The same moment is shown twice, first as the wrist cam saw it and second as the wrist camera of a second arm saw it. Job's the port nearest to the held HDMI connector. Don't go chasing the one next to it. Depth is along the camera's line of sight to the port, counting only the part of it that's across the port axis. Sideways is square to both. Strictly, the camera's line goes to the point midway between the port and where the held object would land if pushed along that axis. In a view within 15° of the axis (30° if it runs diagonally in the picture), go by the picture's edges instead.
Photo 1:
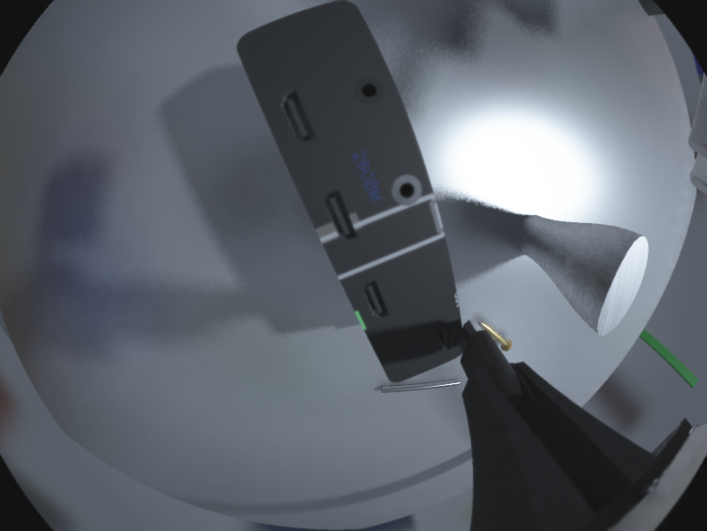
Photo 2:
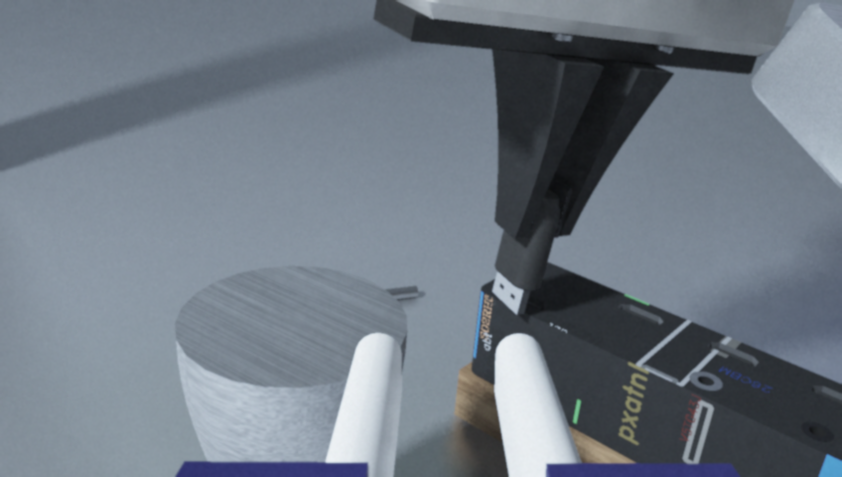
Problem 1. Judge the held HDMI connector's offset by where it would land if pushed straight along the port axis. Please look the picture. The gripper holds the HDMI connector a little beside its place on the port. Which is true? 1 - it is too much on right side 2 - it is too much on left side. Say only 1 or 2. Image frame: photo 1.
1
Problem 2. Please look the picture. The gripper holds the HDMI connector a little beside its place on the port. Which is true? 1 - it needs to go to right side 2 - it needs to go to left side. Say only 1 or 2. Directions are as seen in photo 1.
2
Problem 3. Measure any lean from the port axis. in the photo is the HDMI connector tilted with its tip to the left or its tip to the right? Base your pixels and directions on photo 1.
right
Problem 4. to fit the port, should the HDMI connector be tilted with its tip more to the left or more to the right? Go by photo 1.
left
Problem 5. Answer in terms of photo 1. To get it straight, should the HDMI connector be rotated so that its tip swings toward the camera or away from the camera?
Toward the camera
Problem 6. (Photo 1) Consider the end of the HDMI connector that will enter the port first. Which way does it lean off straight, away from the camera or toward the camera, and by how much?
Away from the camera, 5.4°
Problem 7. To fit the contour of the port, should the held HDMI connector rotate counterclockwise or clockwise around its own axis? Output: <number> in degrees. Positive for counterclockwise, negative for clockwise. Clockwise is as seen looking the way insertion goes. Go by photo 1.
21.6
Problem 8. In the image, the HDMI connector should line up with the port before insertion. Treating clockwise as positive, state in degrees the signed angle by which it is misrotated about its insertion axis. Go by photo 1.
+21.6°
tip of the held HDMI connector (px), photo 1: [465, 333]
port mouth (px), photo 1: [446, 338]
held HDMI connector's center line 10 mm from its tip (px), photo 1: [475, 349]
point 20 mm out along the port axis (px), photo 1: [468, 374]
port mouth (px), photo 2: [527, 299]
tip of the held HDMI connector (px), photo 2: [510, 302]
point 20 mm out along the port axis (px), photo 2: [535, 242]
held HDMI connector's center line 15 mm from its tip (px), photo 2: [521, 259]
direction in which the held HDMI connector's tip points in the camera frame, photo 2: [-0.19, 0.90, 0.40]
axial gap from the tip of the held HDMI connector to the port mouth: 1.4 mm
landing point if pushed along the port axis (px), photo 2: [509, 306]
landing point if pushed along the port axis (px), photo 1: [464, 331]
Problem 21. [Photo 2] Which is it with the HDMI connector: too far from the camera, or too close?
Too close to the camera, 6.3 mm.
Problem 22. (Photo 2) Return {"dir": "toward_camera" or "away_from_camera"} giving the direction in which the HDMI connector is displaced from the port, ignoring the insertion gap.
{"dir": "toward_camera"}
